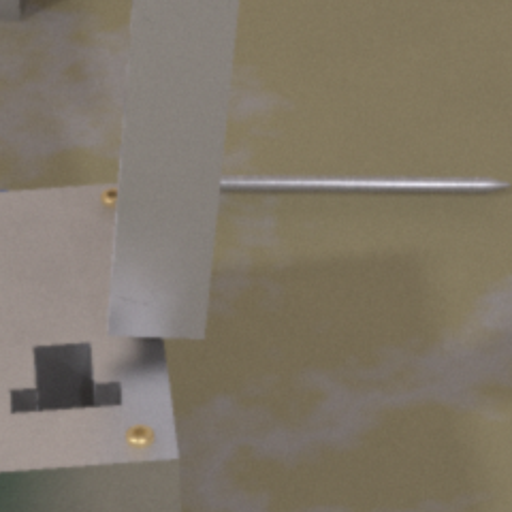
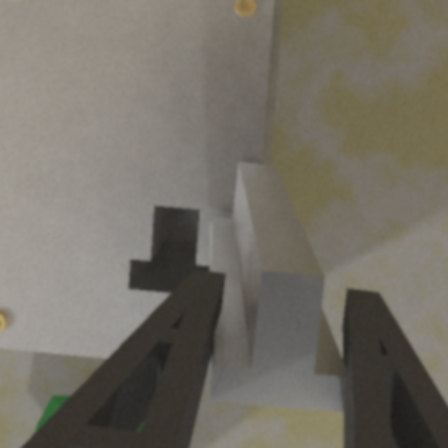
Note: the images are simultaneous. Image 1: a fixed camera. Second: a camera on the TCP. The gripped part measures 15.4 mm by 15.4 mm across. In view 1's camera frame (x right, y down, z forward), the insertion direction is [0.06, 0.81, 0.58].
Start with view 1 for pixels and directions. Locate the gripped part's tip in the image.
[154, 309]
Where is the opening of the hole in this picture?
[64, 376]
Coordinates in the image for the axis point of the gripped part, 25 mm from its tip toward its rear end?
[166, 178]
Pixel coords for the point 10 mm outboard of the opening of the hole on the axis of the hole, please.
[60, 324]
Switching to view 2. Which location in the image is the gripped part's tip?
[252, 202]
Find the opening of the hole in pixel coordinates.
[174, 250]
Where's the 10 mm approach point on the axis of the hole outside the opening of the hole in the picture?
[166, 262]
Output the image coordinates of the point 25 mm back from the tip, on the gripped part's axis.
[259, 230]
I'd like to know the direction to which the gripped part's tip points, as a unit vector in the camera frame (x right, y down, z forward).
[-0.05, -0.06, 1.00]
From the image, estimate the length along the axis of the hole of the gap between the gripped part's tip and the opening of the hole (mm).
3.3
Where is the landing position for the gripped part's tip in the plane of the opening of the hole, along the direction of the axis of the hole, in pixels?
[253, 199]
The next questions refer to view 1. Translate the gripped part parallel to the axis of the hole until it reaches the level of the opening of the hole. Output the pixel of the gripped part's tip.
[155, 326]
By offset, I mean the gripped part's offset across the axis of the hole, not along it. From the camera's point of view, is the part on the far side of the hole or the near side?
The far side
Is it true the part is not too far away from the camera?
No
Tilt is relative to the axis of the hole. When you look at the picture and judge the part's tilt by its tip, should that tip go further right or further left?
The tip should go further right.
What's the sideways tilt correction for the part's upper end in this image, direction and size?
Left, 7°
